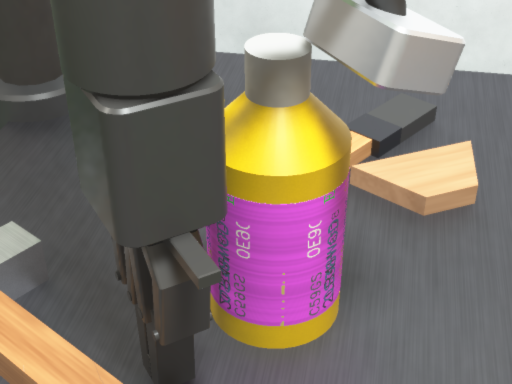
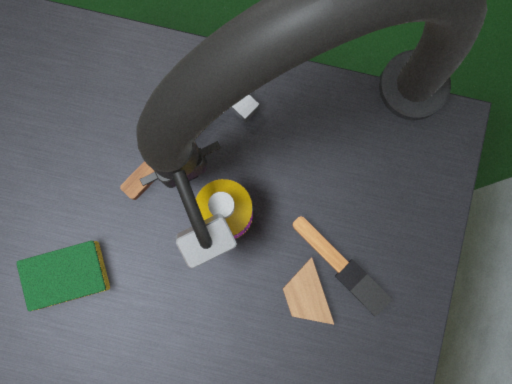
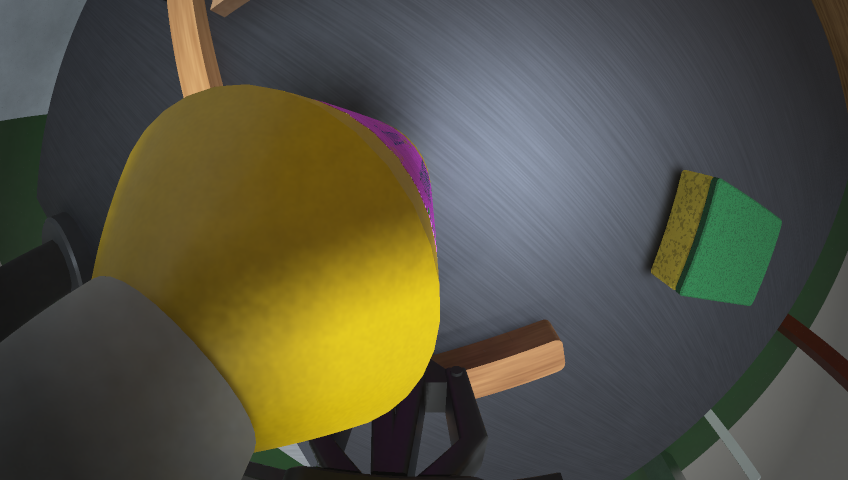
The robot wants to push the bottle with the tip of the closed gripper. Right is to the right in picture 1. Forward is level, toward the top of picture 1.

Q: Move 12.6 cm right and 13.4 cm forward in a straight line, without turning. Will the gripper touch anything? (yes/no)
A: yes
